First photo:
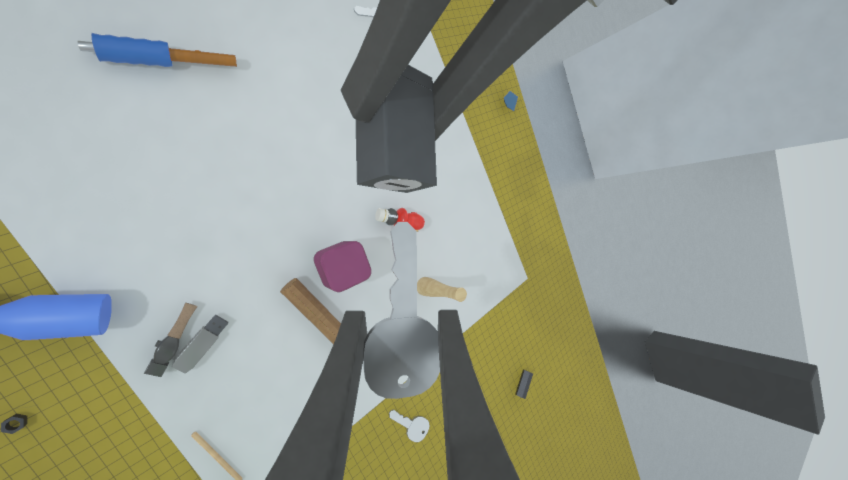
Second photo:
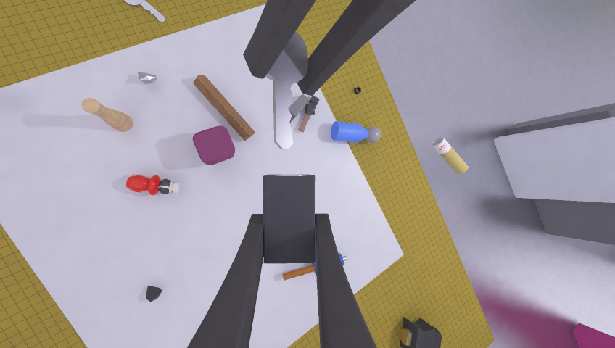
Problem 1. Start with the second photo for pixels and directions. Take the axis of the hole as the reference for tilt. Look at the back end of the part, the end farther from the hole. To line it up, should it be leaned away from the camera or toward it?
Toward it
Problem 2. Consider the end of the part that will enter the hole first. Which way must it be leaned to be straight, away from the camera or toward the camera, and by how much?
Away from the camera, 4°
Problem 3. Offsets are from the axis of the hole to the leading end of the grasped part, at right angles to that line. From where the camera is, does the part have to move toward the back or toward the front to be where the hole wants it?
front
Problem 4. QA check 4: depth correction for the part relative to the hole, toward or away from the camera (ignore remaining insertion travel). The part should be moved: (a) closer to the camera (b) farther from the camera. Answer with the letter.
a
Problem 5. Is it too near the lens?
No
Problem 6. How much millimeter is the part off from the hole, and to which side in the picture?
2 mm to the left
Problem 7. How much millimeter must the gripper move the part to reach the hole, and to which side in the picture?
2 mm to the right
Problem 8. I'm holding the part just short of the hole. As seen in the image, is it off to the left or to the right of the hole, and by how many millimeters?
To the left, 2 mm
